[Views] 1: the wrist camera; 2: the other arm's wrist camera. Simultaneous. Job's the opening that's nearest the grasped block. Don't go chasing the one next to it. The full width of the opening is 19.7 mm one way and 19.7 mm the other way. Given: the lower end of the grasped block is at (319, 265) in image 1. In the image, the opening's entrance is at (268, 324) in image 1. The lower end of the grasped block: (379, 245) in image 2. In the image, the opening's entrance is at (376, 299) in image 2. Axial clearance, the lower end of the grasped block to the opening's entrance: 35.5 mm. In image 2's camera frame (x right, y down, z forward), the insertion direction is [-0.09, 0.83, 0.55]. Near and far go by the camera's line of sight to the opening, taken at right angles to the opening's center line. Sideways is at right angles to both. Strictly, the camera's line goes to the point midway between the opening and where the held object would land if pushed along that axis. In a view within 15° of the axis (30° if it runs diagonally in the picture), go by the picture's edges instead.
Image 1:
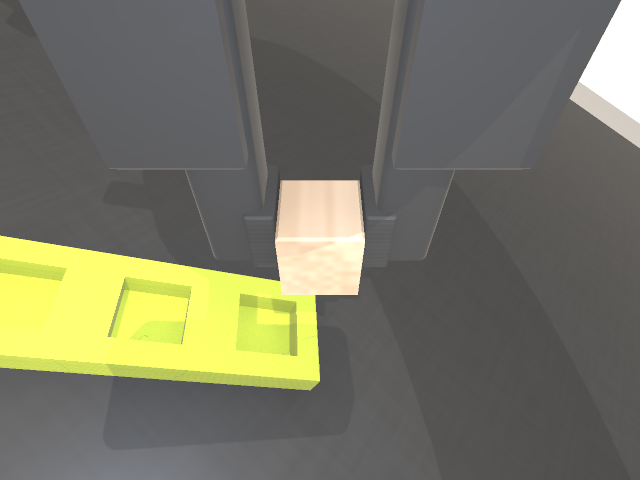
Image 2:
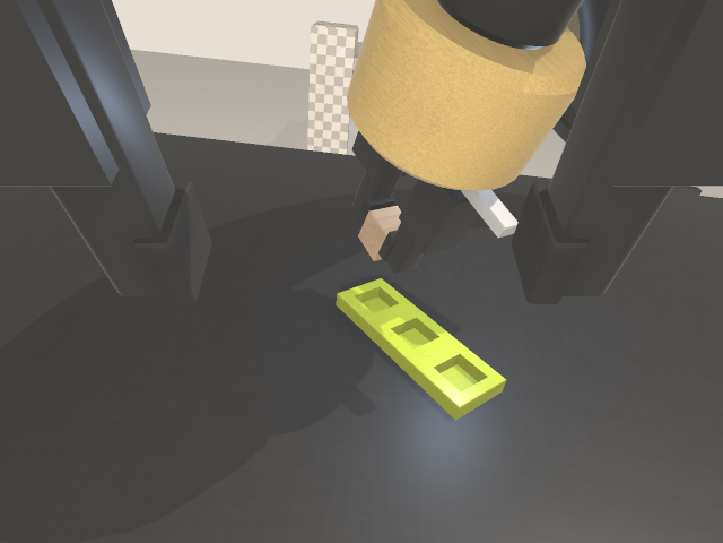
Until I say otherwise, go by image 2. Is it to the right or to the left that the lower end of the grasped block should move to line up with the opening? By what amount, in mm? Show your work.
Leading end at (379, 245), opening at (376, 299)
Gap along the axis ≈ 35.5 mm
Pushed straight in, it lands at (372, 296)
Its miss has a component of 4.4 px to the left
Scale that way ≈ 1.65 px/mm
Offset = 4.4 / 1.65 = 2.7 mm
=> right, 2.7 mm
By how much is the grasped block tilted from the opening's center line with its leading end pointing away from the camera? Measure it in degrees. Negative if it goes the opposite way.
17
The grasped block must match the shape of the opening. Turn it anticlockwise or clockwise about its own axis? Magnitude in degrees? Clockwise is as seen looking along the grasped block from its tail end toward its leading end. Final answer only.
anticlockwise, 3°
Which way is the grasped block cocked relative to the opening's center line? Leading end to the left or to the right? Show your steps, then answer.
Leading end at (379, 245)
20 mm back along its center line: (390, 222)
If it were straight, that would be at (383, 214)
The difference has a component of 8.7 px to the right
At about 1.85 px/mm, that's 8.7 / 1.85 = 4.7 mm
Its tail end leans asin(4.7 / 20) = 14° that way, so its leading end points to the left
=> left
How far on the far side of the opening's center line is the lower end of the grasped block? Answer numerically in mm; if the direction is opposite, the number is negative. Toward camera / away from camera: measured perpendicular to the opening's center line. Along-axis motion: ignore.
2.9
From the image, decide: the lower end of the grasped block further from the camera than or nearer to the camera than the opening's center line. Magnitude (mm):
further, 2.9 mm
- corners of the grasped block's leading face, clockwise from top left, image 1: (288, 239), (351, 239), (355, 293), (284, 293)
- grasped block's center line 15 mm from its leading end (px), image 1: (319, 227)
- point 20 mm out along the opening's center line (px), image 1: (287, 293)
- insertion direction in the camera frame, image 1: [-0.37, 0.60, 0.71]
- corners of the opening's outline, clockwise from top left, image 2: (354, 295), (379, 286), (399, 303), (373, 313)
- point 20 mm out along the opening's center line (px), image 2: (380, 272)
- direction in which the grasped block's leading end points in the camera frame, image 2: [-0.29, 0.59, 0.75]
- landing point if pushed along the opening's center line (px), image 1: (279, 325)
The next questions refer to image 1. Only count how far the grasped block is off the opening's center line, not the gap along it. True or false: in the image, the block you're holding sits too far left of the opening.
False
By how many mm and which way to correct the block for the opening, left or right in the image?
3.4 mm left
